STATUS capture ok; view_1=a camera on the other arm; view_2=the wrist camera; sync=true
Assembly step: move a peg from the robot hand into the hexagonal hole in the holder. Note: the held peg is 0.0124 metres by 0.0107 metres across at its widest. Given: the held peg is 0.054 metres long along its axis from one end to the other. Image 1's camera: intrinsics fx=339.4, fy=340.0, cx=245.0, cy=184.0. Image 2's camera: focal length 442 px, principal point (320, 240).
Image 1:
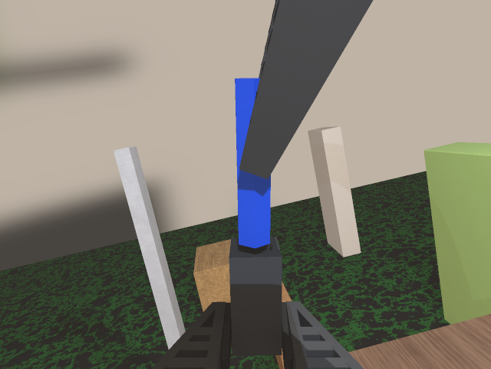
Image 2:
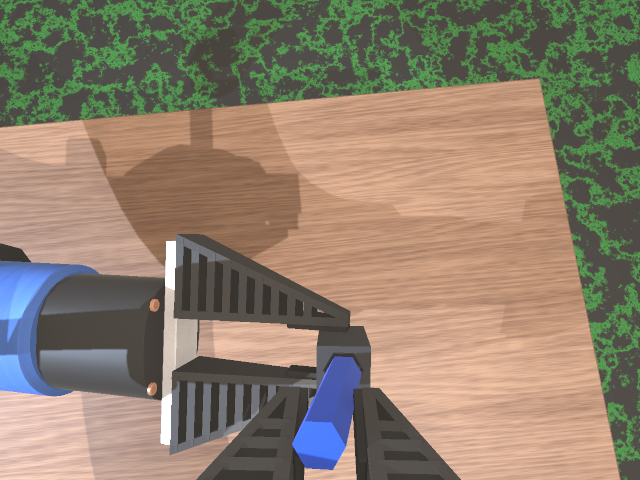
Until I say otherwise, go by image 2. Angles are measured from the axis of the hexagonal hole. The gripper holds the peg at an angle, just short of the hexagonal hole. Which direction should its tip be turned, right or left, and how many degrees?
Left, 8 degrees

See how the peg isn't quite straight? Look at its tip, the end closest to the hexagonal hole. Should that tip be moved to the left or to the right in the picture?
Left

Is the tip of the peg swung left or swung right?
It's swung right.
